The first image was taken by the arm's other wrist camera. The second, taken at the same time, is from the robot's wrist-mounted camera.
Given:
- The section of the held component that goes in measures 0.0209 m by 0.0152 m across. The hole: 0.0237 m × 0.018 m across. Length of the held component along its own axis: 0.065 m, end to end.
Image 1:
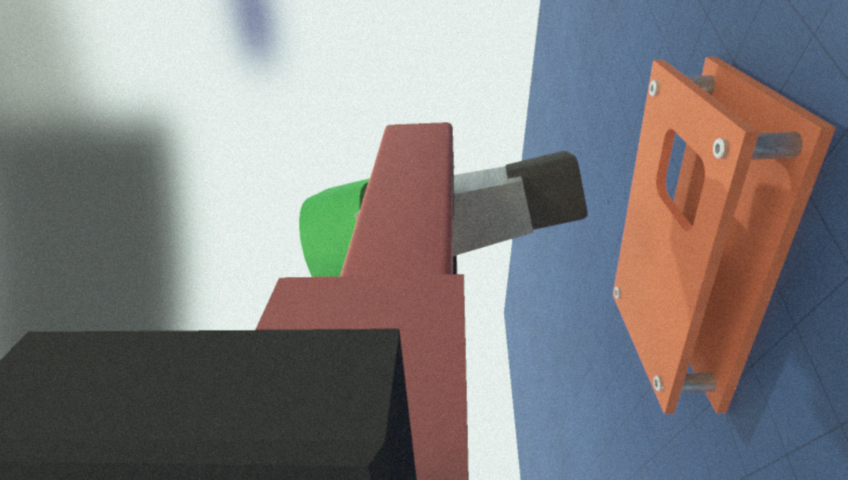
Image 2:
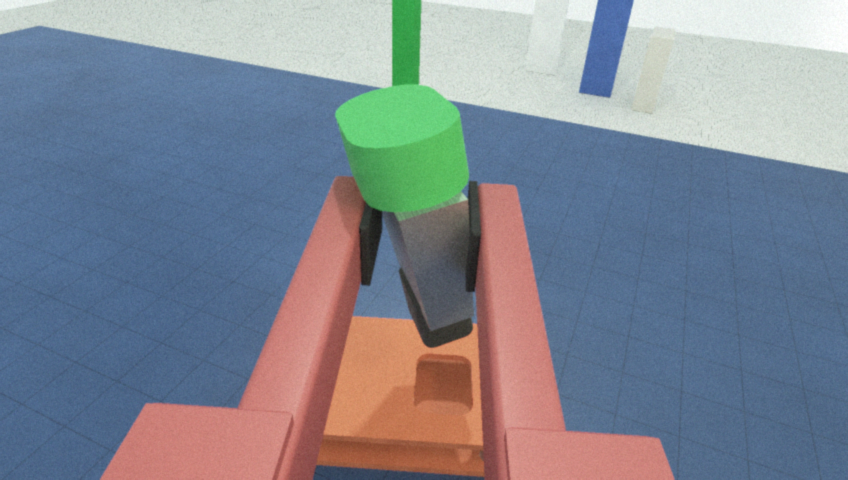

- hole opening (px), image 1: (678, 178)
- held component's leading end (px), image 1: (576, 182)
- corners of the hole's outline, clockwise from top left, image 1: (667, 123), (708, 165), (689, 238), (653, 189)
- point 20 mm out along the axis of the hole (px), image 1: (590, 182)
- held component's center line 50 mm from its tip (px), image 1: (384, 226)
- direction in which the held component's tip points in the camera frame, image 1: [0.96, -0.21, -0.19]
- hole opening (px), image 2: (443, 382)
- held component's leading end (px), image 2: (440, 320)
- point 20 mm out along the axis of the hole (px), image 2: (447, 337)
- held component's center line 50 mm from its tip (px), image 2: (406, 171)
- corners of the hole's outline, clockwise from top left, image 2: (417, 352), (471, 356), (473, 416), (412, 412)
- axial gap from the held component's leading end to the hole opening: 22.0 mm
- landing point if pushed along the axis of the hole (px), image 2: (436, 370)
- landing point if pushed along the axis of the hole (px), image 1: (668, 178)
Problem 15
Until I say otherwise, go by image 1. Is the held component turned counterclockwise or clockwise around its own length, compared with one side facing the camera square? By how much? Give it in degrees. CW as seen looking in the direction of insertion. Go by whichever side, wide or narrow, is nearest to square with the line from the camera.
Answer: clockwise, 10°
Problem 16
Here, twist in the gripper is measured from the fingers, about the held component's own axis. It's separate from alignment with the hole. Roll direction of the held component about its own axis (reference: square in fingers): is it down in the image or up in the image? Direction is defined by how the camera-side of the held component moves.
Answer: up
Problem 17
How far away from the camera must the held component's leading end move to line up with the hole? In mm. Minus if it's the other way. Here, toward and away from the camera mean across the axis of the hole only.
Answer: -5.2
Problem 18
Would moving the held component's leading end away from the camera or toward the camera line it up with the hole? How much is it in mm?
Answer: toward, 5.2 mm
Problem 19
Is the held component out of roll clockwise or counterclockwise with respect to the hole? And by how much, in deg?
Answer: counterclockwise, 20°
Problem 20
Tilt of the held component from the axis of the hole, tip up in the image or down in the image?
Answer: up
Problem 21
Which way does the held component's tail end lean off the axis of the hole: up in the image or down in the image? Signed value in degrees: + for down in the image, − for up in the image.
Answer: 11
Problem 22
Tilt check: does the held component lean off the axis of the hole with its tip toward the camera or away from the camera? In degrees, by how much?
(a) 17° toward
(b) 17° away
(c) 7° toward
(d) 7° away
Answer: c
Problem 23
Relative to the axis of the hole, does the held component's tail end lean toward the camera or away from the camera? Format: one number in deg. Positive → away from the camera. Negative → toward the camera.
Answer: 7
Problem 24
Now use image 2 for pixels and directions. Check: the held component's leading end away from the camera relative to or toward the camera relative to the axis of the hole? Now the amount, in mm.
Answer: away, 4.6 mm
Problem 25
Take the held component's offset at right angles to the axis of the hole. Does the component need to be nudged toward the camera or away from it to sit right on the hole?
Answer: Toward it
